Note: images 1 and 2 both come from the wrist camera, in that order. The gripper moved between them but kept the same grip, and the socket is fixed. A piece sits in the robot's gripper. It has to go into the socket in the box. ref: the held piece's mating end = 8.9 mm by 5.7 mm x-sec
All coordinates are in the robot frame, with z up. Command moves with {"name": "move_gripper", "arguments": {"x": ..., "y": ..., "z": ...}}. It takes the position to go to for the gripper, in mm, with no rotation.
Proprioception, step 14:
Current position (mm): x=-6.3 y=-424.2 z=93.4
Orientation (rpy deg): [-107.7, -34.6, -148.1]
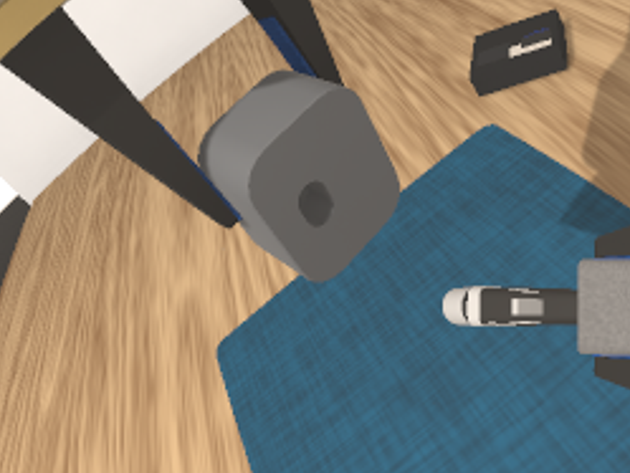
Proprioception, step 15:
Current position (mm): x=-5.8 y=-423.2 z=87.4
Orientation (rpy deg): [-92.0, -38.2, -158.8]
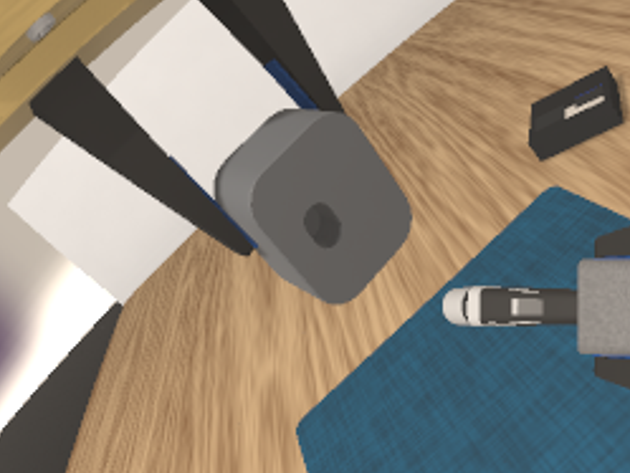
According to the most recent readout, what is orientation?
[-92.0, -38.2, -158.8]
